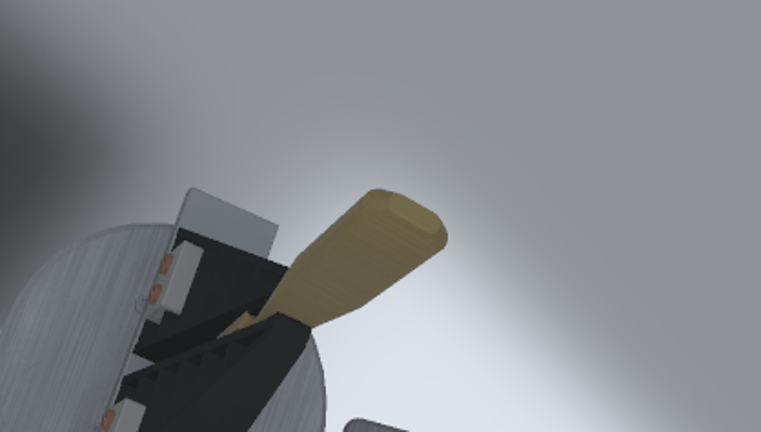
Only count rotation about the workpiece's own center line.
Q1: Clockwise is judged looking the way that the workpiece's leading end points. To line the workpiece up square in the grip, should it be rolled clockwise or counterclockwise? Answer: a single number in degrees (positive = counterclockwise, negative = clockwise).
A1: -8.0

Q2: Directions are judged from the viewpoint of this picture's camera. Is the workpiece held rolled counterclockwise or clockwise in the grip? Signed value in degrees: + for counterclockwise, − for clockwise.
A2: -8.0

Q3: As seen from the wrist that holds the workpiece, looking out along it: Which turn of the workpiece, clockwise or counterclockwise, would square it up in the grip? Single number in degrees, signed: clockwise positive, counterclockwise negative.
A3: 8.0
